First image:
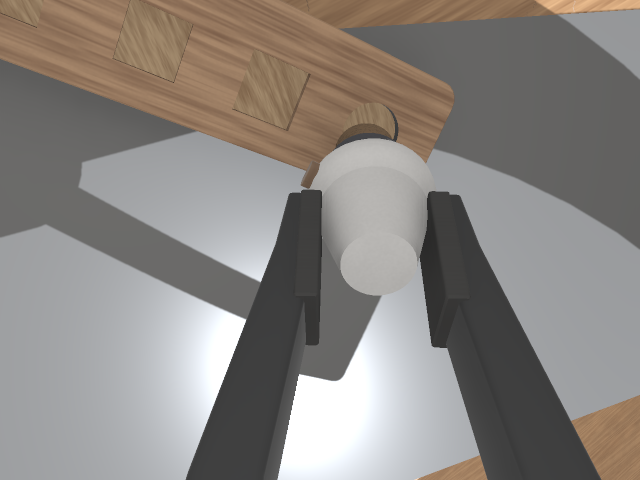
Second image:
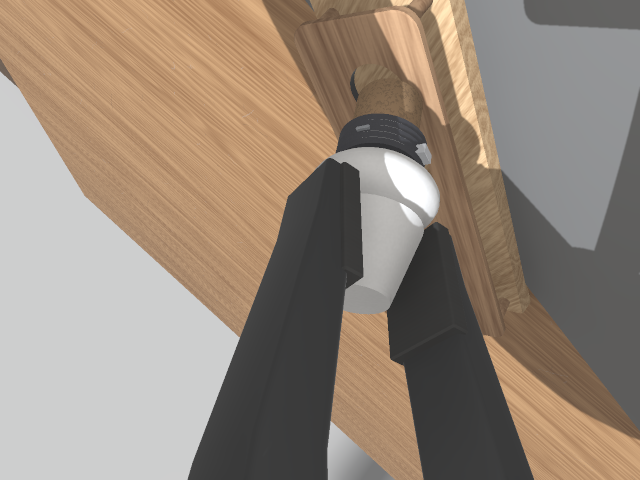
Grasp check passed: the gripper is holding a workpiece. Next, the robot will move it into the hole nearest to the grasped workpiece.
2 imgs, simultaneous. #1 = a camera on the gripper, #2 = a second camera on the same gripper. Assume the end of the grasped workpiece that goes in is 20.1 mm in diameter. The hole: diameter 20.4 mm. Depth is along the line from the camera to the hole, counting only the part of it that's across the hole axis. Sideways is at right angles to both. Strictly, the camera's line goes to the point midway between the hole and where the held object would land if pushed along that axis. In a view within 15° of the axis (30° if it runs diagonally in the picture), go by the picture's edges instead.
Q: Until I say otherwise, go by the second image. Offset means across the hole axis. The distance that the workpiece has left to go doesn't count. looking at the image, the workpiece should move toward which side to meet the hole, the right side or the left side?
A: the left side
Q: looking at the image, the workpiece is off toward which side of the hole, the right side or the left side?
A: the right side
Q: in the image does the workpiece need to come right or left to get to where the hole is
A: left
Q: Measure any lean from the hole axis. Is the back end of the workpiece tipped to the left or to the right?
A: right
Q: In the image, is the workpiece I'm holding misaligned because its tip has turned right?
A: No
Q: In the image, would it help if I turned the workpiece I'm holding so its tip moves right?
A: Yes
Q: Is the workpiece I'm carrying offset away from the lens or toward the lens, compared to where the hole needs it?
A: It's offset toward the lens.
